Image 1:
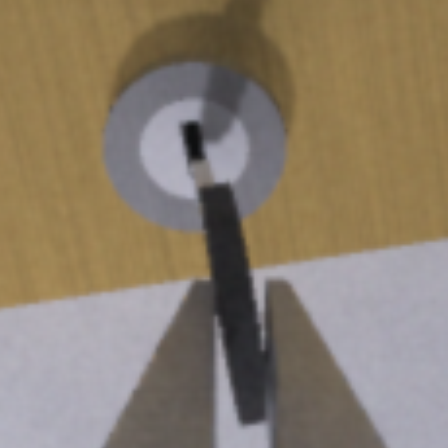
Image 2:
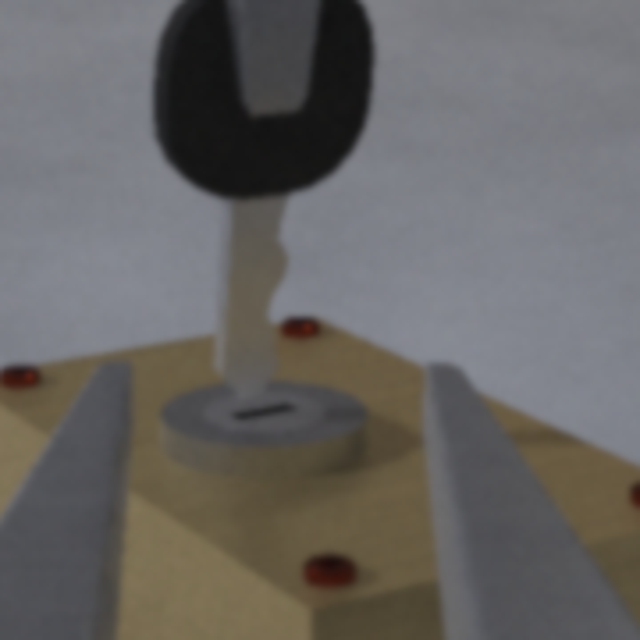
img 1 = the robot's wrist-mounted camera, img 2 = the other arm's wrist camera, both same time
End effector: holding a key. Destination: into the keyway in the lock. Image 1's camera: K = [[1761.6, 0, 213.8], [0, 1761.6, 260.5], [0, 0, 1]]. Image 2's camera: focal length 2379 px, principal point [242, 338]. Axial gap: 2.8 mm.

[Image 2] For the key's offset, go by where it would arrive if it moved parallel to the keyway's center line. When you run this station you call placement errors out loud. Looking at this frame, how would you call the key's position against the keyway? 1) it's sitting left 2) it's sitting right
1
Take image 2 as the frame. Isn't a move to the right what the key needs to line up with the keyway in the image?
Yes
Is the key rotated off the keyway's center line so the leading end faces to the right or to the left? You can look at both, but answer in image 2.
left
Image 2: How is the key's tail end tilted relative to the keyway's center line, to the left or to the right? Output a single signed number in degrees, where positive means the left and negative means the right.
-3.5
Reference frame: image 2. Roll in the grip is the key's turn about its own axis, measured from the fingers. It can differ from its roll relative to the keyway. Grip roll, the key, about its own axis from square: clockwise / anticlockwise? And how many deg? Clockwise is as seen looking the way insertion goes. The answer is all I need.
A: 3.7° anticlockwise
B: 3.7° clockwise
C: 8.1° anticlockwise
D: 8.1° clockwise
C
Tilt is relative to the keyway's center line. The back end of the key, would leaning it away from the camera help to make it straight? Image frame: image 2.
Yes
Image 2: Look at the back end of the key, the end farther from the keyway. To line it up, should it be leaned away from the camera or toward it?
Away
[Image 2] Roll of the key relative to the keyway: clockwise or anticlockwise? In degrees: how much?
2.3° clockwise
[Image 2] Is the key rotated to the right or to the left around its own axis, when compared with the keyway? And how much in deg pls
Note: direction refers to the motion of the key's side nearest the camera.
2.3° left
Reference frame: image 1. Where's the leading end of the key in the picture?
[201, 174]
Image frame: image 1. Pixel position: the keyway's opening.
[194, 149]
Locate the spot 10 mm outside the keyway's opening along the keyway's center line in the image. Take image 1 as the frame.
[193, 182]
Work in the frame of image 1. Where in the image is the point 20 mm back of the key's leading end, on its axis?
[218, 243]
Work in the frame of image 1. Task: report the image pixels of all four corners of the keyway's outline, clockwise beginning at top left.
[179, 122], [198, 119], [209, 175], [190, 178]
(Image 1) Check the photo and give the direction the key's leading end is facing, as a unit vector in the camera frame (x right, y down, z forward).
[-0.11, -0.43, 0.90]
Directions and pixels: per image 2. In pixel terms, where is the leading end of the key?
[247, 392]
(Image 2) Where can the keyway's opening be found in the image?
[264, 412]
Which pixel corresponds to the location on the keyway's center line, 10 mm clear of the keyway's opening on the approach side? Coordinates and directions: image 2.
[263, 324]
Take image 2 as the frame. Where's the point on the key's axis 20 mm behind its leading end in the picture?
[257, 218]
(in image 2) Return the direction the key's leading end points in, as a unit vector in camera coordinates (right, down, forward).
[-0.05, 0.92, 0.38]
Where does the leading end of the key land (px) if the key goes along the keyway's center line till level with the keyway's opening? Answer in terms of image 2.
[247, 416]
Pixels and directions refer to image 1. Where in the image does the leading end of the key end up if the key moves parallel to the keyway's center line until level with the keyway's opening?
[201, 165]
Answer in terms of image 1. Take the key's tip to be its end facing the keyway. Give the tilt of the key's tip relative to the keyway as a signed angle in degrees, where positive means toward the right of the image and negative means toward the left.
-6.2°
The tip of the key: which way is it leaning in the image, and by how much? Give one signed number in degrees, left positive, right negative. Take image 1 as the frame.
6.2°
